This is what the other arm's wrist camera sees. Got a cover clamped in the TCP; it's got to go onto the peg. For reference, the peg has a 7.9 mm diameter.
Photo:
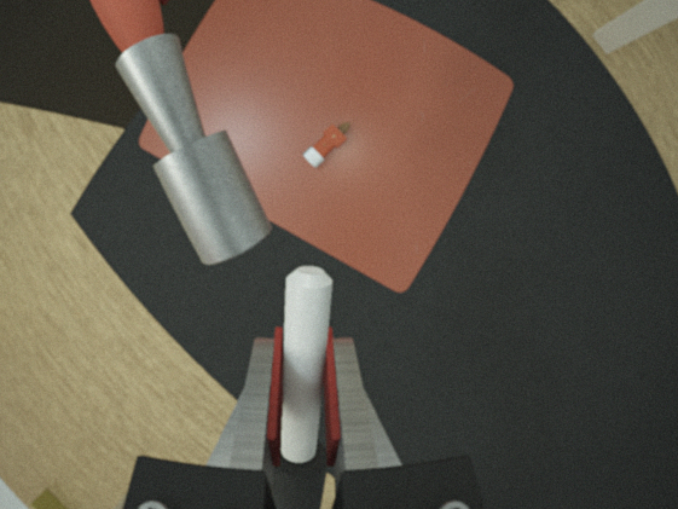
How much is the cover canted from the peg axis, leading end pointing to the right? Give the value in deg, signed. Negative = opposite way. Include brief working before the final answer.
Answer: Leading end at [237, 245]
30 mm back along its center line: [161, 85]
If it were straight, that would be at [244, 66]
The difference has a component of 80.0 px to the left
At about 5.9 px/mm, that's 80.0 / 5.9 = 13.6 mm
Its back end leans asin(13.6 / 30) = 27° that way, so its leading end points to the right
Answer: 27
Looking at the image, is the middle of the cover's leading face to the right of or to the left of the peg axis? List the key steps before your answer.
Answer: Leading end at [237, 245], peg at [309, 270]
Gap along the axis ≈ 3.7 mm
Pushed straight on, it lands at [237, 265]
Its miss has a component of 72.8 px to the left
Scale that way ≈ 5.84 px/mm
Offset = 72.8 / 5.84 = 12.5 mm
Answer: left
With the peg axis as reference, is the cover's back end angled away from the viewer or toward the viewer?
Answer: toward
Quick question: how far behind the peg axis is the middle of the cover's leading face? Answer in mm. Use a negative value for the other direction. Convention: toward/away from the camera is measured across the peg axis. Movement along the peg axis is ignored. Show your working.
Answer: Leading end at [237, 245], peg at [309, 270]
Gap along the axis ≈ 3.7 mm
Pushed straight on, it lands at [237, 265]
Its miss has a component of 2.5 px away from the viewer
Scale that way ≈ 1.85 px/mm
Offset = 2.5 / 1.85 = 1.4 mm
Answer: 1.4
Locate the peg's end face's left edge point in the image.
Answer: [296, 270]
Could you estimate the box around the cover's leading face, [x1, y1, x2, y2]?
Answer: [203, 226, 272, 265]
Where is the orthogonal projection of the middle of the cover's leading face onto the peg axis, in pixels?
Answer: [311, 249]
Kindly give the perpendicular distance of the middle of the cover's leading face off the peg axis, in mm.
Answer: 12.5 mm
